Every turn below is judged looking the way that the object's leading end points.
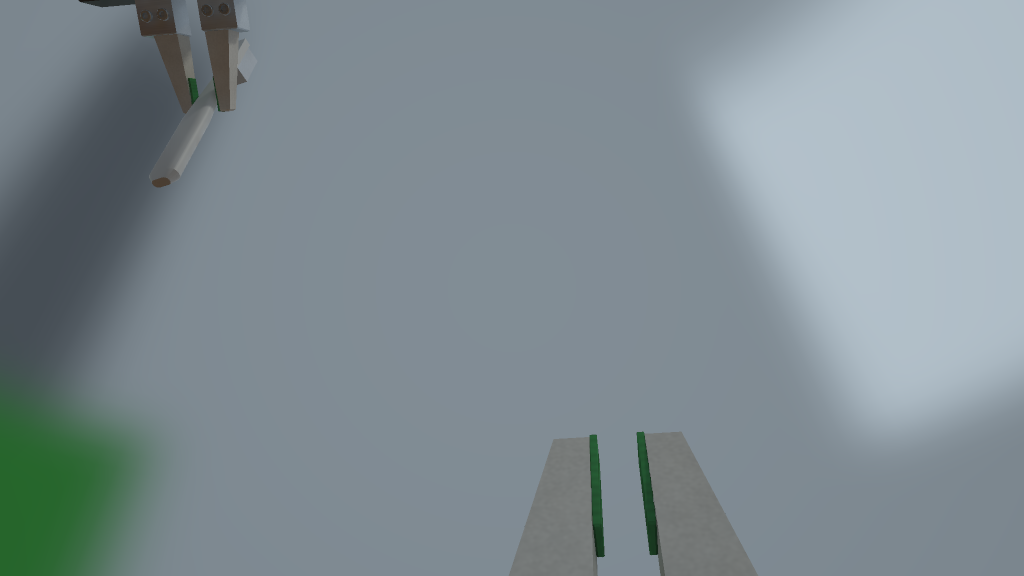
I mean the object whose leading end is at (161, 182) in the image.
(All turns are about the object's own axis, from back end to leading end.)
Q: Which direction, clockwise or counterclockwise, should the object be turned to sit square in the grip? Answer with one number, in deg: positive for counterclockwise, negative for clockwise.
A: 14
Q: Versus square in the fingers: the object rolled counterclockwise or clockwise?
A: clockwise
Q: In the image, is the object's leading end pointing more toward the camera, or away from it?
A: toward
